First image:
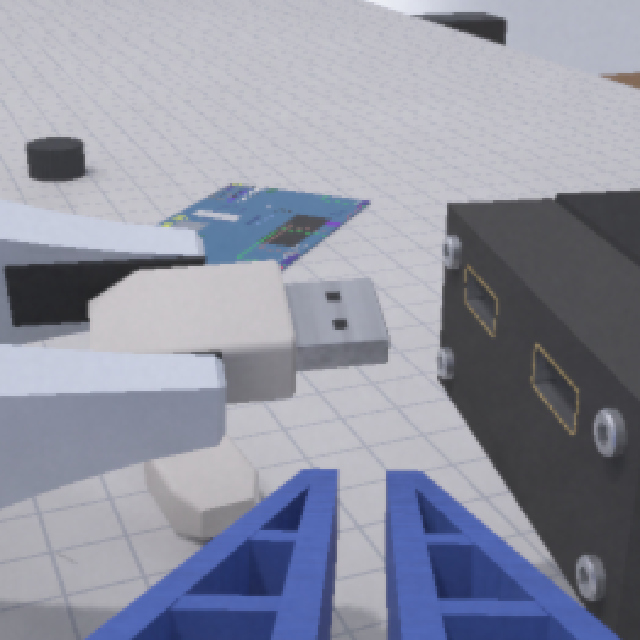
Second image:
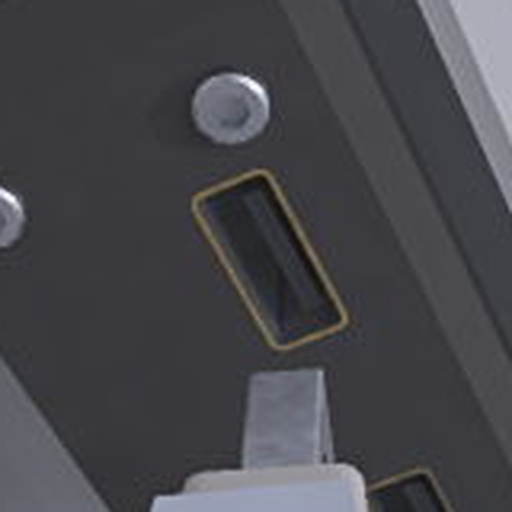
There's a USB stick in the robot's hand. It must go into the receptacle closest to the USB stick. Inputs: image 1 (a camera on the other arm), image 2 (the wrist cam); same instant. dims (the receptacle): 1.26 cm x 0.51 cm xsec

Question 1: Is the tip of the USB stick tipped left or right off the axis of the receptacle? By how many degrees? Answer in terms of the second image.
right, 2°
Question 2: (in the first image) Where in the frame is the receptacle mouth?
(480, 300)
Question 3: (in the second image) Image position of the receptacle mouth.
(271, 262)
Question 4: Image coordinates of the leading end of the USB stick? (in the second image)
(297, 448)
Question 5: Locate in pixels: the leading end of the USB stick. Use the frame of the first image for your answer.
(379, 319)
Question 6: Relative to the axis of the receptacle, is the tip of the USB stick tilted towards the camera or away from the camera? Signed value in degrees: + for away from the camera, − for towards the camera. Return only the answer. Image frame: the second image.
1
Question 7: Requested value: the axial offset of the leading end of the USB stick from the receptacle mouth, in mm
14.9 mm
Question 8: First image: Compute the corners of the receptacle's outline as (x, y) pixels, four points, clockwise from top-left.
(467, 266), (497, 300), (494, 336), (465, 300)
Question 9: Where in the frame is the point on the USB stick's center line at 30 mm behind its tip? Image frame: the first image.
(142, 340)
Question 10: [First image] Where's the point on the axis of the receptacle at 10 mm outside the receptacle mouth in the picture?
(408, 305)
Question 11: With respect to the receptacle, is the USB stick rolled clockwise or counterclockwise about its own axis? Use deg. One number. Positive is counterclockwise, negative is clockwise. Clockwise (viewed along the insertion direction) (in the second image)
-19
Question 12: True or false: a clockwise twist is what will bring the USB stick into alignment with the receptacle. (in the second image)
False
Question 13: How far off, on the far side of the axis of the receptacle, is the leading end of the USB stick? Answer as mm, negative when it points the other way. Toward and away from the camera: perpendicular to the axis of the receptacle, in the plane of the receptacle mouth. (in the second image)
3.7
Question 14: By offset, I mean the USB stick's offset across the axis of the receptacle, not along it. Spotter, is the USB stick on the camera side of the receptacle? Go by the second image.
No
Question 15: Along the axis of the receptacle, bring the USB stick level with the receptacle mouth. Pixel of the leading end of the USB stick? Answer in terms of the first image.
(490, 311)
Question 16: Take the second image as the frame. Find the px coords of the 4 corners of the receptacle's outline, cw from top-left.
(193, 201), (264, 170), (345, 321), (278, 347)
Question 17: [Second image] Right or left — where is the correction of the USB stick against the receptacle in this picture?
Left
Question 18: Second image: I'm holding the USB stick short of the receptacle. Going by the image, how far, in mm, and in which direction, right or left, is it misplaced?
1.8 mm, right
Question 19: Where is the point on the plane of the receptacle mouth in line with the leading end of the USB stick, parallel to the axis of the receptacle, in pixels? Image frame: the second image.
(298, 310)
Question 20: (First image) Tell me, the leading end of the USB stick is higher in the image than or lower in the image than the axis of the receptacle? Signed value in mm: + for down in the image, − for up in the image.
1.6
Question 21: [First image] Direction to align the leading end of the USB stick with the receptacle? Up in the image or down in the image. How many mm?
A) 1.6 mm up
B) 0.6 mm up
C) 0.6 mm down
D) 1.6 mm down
A
